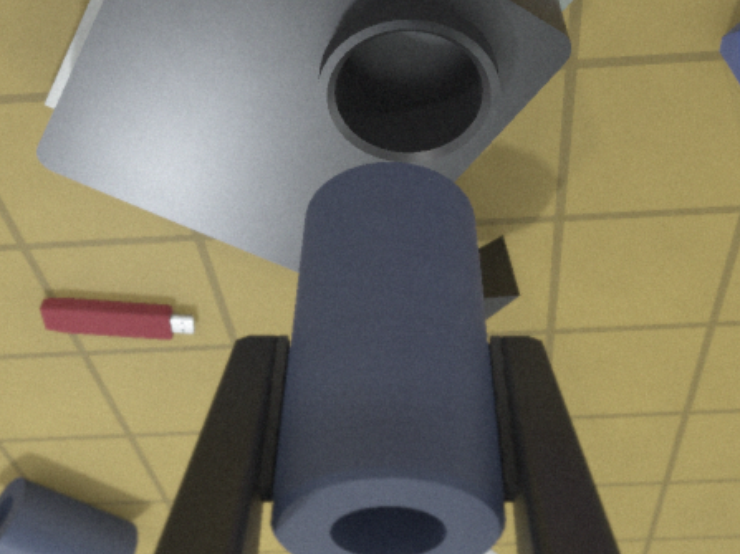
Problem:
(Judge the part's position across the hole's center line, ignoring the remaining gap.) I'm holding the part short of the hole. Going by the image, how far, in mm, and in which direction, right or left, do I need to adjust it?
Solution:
3 mm, right

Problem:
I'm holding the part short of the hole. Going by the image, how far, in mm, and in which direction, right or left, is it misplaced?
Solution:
3 mm, left

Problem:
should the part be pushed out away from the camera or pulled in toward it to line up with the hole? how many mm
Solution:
pulled in toward the camera, 4 mm

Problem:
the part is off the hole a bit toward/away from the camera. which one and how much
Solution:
away, 4 mm
